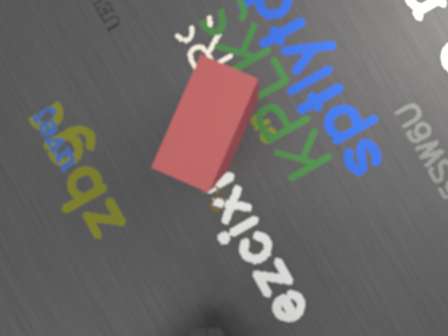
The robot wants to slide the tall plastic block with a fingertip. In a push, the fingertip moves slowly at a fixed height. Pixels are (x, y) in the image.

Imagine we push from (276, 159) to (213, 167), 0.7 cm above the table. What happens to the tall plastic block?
It slides, and turns clockwise by about 35° (seen from above).
